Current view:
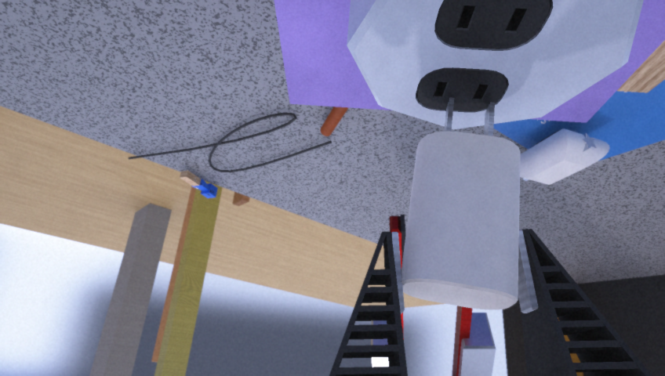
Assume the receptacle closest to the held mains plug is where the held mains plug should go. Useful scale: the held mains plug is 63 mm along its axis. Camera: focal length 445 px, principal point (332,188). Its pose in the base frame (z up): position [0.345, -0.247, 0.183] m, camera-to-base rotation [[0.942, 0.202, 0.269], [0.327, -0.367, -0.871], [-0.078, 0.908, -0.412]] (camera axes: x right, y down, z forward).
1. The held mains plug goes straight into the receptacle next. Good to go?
No. Swing the held mains plug's rear end 6° to the right, pivoting on its tip. Turn it 3° clockwise, as seen from its rear end. Shift the held mains plug 3 mm to the left and 7 mm toward the viewer. Then guide it straight in.

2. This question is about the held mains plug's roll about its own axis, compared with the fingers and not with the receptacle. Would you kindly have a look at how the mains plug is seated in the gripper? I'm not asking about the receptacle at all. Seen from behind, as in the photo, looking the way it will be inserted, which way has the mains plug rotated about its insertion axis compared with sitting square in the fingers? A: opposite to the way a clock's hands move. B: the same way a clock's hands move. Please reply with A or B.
A

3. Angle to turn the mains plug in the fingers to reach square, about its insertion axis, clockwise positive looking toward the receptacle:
+3°

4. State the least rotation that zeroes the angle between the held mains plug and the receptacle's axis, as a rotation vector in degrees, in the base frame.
[-2, 6, 0]

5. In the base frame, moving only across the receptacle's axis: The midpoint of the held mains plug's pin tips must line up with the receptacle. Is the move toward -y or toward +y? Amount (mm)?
+y, 4 mm

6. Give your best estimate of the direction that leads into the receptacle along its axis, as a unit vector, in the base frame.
[0.00, 0.00, -1.00]

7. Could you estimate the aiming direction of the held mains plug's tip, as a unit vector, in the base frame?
[0.10, 0.04, -0.99]

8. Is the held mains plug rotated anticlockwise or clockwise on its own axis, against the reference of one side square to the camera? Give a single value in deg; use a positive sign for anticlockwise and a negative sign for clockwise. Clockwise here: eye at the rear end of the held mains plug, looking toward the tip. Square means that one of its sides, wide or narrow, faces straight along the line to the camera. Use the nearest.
-10

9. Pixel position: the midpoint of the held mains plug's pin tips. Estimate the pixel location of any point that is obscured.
(470,104)

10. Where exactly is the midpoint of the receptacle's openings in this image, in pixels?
(460,91)

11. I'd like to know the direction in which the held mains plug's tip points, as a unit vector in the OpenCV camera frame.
[0.19, -0.90, 0.40]

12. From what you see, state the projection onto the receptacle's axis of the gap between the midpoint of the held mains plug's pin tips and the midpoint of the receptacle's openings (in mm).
1 mm

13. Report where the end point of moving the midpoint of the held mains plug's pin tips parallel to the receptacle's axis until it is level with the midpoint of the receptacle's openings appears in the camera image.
(469,102)

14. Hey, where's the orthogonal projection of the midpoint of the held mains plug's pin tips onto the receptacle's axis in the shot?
(460,93)
